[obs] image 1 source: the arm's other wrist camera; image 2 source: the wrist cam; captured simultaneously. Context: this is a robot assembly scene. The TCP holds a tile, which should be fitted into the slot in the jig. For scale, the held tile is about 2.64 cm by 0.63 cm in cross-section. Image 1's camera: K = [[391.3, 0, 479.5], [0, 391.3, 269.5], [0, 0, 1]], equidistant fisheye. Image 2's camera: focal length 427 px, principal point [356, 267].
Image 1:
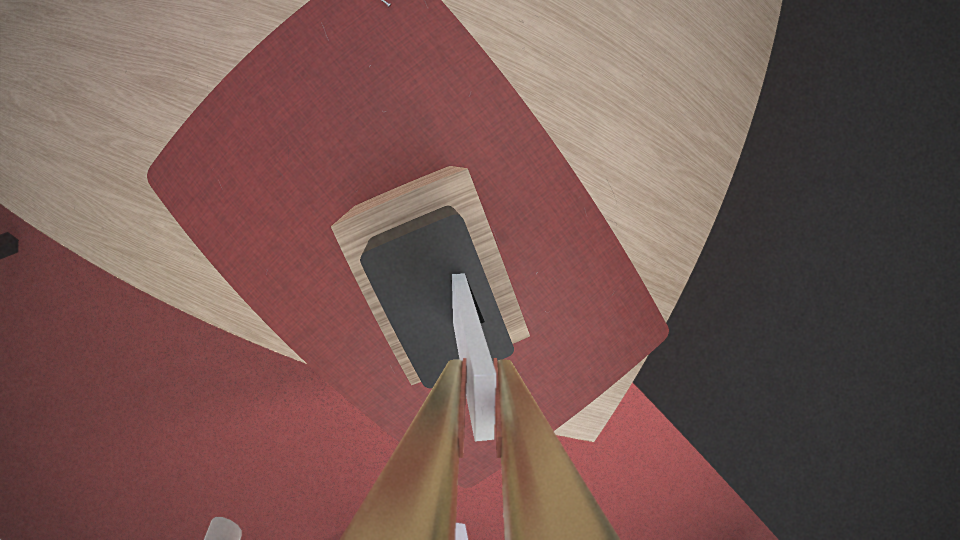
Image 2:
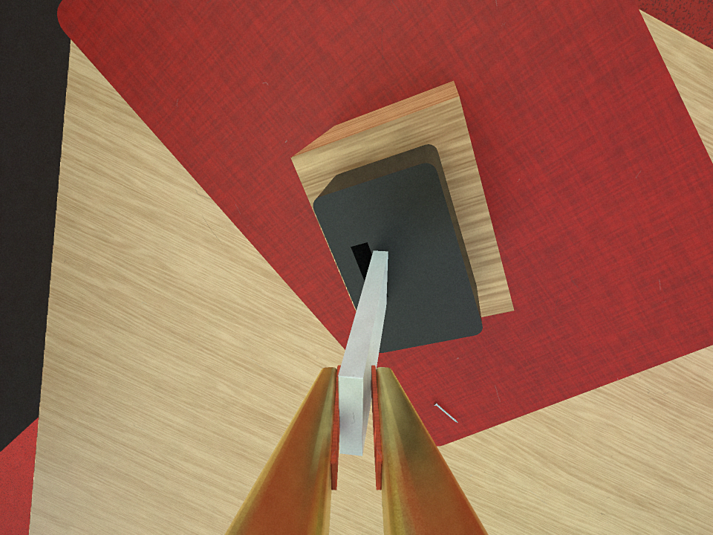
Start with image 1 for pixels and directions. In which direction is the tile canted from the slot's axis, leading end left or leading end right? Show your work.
Leading end at [458, 298]
50 mm back along its center line: [470, 351]
If it were straight, that would be at [475, 344]
The difference has a component of 6.8 px left
At about 2.65 px/mm, that's 6.8 / 2.65 = 2.6 mm
Its tail end leans asin(2.6 / 50) = 3° that way, so its leading end points right
So: Right

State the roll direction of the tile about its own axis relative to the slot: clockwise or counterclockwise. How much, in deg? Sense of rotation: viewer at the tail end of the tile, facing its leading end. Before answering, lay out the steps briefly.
Across its leading end, its midline runs from [452, 299] to [465, 298]
Matched to the slot, that would run from [452, 301] to [464, 296]
So it's rolled about 20° clockwise
So: Clockwise, 20°

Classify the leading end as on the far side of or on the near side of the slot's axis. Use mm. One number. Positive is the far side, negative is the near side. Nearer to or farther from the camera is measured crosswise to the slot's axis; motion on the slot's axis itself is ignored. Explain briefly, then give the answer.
Image 1: leading end at [458, 298], slot at [468, 301]
Image 2: leading end at [380, 278], slot at [369, 272]
Let g be the gap along the axis, d the offset away from image 1's camera, and s the offset to the right in image 1
s ≈ -3.7 mm
In image 1 it looks -3.1 mm out along the axis: 0.38 g + 0.92 d + 0.02 s = -3.1
In image 2 it looks 1.3 mm out along the axis: 0.48 g - 0.73 d + 0.49 s = 1.3
Solving: g = 0.9 mm, d = -3.7 mm
So: -3.7

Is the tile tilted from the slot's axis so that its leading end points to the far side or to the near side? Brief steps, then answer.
If it were straight, the tile would be seen about 21° from end-on
It's seen about 24° from end-on
Its tail end leans 24 - 21 = 3° to the far side, so its leading end points to the near side
So: Near side
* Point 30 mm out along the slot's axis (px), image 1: [478, 326]
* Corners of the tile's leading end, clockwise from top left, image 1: [451, 274], [464, 273], [465, 322], [453, 323]
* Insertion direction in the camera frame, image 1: [-0.18, -0.27, 0.95]
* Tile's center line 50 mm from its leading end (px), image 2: [366, 342]
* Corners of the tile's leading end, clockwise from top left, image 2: [373, 250], [388, 251], [386, 305], [372, 304]
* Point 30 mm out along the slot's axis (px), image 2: [358, 308]
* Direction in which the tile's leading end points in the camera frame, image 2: [0.14, -0.40, 0.90]
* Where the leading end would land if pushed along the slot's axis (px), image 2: [380, 277]
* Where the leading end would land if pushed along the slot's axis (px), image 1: [458, 298]

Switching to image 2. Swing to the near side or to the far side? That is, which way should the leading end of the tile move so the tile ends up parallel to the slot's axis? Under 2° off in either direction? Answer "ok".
Near side

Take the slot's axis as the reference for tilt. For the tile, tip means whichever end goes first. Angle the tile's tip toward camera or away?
toward

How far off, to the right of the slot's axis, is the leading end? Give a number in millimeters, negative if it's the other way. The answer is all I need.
5.1

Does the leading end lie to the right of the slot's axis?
Yes
